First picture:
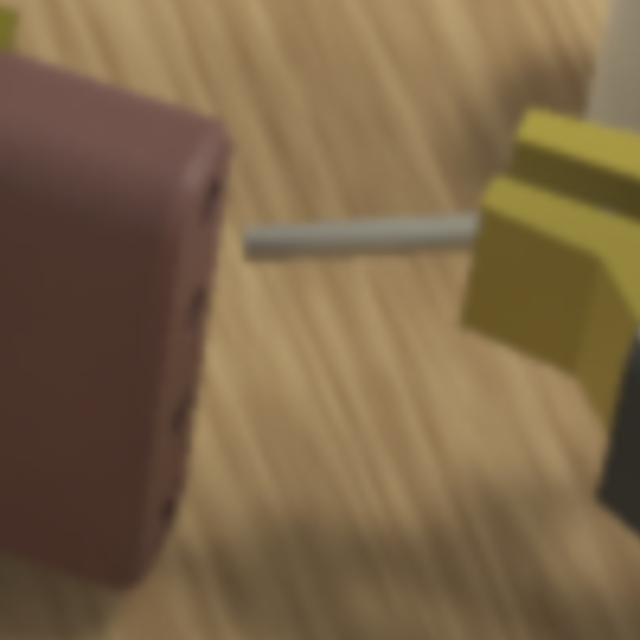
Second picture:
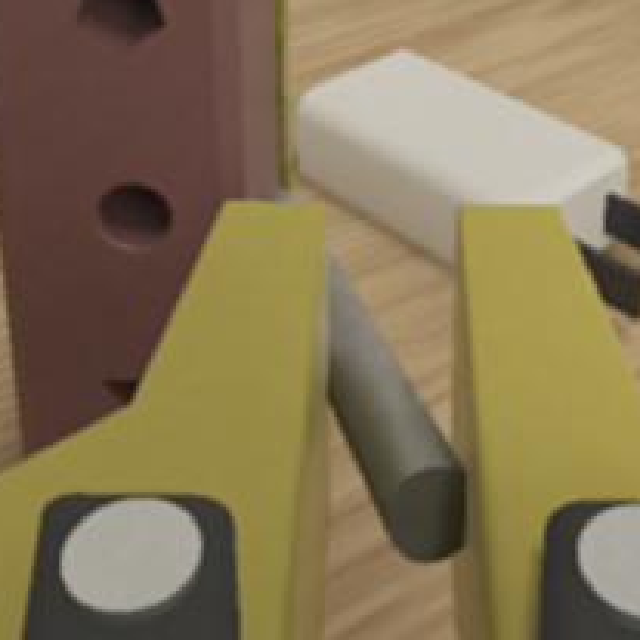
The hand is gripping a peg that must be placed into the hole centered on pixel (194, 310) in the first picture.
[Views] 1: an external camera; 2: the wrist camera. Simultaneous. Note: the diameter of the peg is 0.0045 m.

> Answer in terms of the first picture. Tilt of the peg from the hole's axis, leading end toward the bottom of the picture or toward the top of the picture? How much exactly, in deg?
down, 21 deg

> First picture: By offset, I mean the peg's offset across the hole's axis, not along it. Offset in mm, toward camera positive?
-7.2 mm
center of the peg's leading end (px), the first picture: (245, 244)
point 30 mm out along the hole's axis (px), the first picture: (434, 391)
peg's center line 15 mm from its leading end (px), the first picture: (369, 238)
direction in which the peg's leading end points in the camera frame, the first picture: [-0.95, 0.05, 0.31]
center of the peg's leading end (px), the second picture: (277, 217)
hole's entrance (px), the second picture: (134, 217)
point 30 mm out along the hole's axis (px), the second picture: (32, 512)
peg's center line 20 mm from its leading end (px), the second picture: (328, 313)
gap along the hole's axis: 1.8 mm
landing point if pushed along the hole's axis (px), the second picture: (279, 204)
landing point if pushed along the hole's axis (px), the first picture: (231, 239)
